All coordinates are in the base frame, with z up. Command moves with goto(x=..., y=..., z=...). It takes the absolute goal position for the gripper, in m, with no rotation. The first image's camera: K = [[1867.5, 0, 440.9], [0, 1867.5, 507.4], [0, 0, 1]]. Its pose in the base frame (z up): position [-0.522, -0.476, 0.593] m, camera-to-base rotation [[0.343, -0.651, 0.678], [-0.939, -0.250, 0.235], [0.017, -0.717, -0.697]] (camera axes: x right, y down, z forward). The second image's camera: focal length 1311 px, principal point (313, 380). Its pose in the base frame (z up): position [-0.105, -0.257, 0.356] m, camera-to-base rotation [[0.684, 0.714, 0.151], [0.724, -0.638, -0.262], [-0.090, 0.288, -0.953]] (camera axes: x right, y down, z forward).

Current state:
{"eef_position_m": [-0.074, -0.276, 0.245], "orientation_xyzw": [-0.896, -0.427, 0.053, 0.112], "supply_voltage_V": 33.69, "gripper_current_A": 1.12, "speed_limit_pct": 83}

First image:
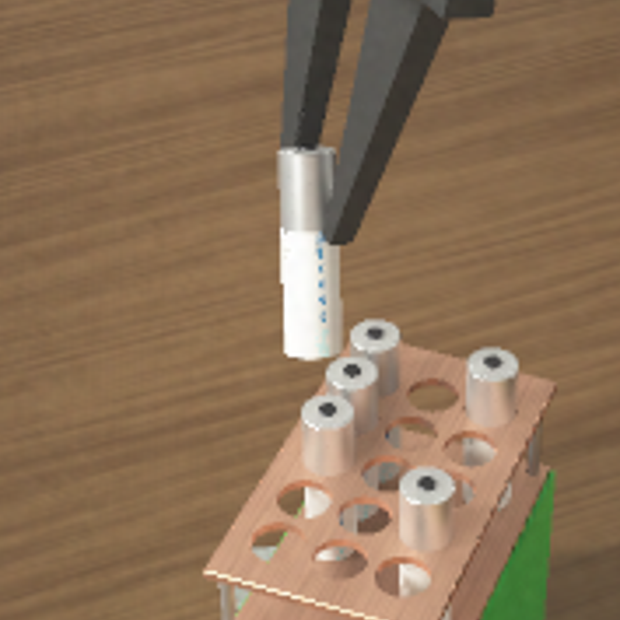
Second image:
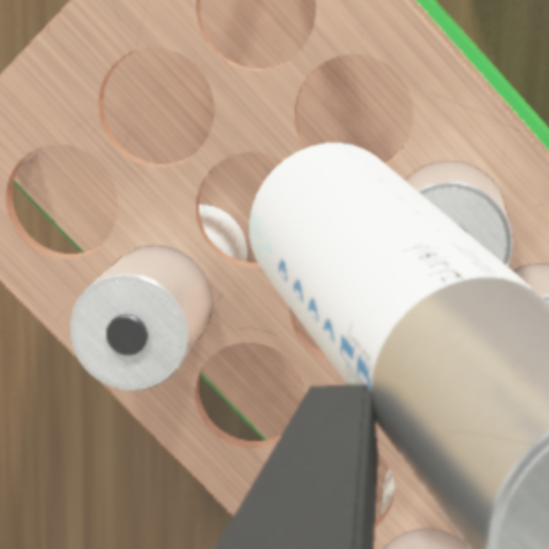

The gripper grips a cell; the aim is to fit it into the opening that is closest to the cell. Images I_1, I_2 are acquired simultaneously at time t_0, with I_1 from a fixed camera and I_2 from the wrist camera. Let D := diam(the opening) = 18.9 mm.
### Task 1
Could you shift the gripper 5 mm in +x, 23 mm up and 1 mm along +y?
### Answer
goto(x=-0.069, y=-0.275, z=0.268)
